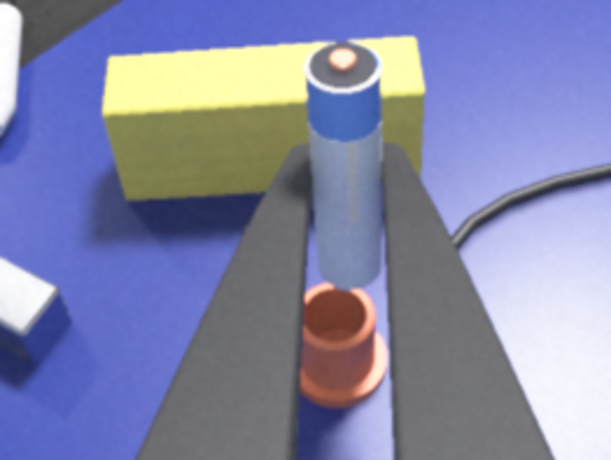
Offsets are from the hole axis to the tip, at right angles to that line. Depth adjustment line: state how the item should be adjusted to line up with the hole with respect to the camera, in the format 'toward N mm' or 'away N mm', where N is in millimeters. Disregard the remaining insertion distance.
toward 3.4 mm
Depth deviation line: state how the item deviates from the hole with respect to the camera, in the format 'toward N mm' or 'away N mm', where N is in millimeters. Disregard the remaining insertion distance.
away 3.4 mm
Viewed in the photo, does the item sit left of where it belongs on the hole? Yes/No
No
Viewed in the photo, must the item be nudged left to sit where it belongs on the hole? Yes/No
Yes
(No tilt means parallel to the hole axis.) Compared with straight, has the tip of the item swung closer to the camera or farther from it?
closer
